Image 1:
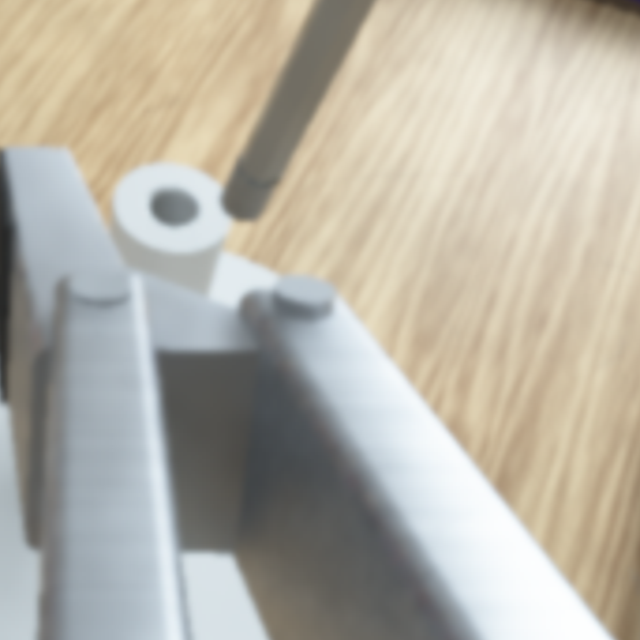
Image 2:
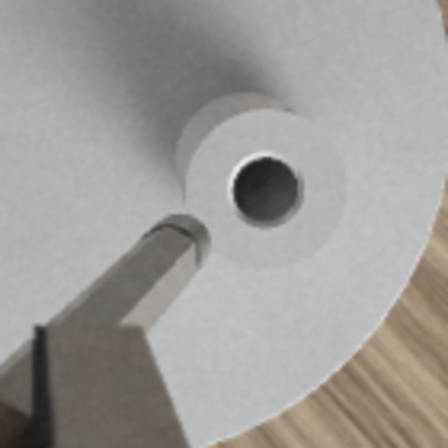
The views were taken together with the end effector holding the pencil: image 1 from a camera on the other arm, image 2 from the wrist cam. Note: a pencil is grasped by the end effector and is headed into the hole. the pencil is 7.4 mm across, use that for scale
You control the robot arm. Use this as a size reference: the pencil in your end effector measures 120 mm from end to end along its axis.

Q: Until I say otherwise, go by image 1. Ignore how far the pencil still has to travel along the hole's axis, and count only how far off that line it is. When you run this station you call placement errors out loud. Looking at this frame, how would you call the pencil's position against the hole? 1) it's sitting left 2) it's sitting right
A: 2
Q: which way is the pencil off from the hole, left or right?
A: right
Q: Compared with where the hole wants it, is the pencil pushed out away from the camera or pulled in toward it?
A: Pulled in
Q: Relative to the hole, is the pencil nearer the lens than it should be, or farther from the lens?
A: Nearer
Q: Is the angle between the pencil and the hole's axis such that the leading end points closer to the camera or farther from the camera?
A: Farther
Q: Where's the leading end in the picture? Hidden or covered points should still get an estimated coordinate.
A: (240, 206)
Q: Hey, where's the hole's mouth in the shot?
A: (172, 206)
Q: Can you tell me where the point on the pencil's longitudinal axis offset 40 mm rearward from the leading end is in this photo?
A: (321, 45)
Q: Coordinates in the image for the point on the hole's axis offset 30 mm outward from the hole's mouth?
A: (203, 75)
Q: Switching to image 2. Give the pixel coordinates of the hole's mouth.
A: (265, 190)
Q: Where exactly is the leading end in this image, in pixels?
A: (181, 243)
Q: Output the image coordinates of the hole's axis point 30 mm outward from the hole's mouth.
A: (286, 217)
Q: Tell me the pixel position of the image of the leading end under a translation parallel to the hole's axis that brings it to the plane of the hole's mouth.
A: (178, 233)
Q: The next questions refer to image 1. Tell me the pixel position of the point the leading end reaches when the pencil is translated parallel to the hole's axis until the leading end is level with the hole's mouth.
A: (228, 247)
